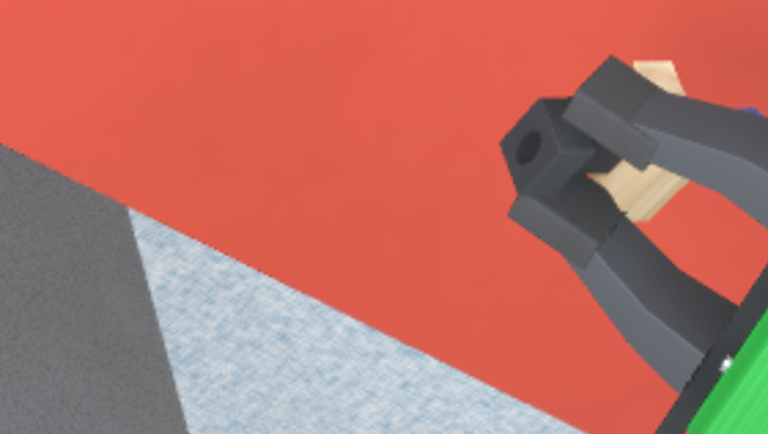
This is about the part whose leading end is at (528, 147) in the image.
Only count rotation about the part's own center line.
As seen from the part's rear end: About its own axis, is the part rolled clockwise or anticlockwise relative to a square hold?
Anticlockwise
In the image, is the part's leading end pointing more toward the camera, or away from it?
Toward
